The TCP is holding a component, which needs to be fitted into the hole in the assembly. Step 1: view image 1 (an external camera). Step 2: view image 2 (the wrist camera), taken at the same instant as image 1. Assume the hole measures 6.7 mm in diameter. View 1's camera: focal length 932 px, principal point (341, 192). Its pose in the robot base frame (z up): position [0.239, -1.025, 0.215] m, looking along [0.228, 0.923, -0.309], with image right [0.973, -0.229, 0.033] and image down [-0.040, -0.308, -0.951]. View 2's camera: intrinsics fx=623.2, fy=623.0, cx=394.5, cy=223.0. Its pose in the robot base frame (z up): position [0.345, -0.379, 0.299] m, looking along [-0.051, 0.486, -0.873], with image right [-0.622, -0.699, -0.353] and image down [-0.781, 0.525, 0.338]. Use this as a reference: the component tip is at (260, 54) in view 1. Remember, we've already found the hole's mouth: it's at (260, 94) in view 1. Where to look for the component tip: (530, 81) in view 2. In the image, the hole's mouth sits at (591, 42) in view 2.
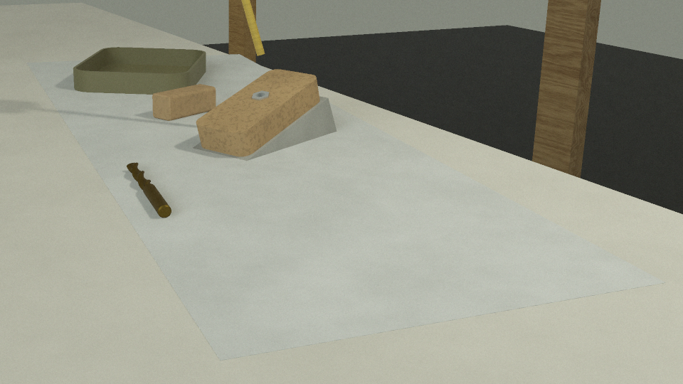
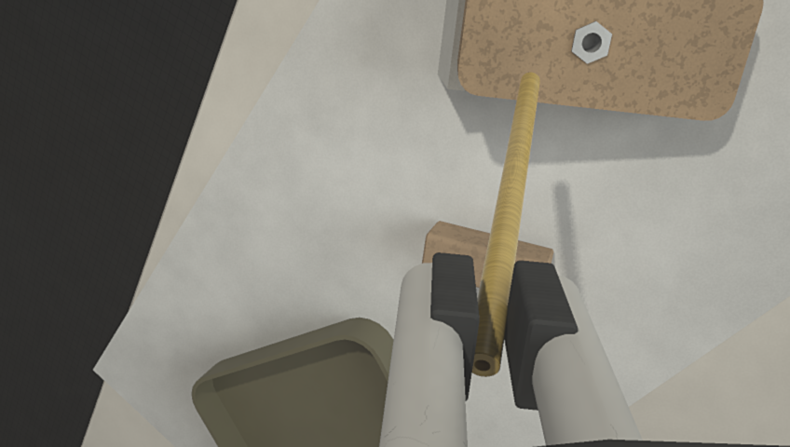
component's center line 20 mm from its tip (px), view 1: (253, 28)
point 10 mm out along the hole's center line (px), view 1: (258, 82)
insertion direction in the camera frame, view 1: [0.13, 0.84, 0.52]
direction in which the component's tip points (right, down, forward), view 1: [0.25, 0.93, 0.27]
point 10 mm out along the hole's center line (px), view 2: (598, 46)
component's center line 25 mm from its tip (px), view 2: (524, 116)
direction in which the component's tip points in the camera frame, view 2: [0.24, -0.58, 0.78]
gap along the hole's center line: 21.3 mm
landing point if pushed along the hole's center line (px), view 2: (522, 70)
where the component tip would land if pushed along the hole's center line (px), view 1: (265, 80)

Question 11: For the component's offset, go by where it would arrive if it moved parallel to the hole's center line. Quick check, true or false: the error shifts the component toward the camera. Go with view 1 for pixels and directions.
False

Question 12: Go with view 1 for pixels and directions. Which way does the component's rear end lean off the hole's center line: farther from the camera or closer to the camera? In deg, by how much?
16° farther

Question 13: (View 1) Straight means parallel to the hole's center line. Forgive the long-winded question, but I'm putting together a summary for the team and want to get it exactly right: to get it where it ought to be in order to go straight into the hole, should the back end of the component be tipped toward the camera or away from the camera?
Toward

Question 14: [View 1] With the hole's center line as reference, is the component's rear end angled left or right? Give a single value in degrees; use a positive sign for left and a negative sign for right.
5

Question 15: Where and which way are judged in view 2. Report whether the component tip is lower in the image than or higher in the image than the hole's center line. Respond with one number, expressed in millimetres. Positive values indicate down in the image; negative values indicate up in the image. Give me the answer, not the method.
9.5

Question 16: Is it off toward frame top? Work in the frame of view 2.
No
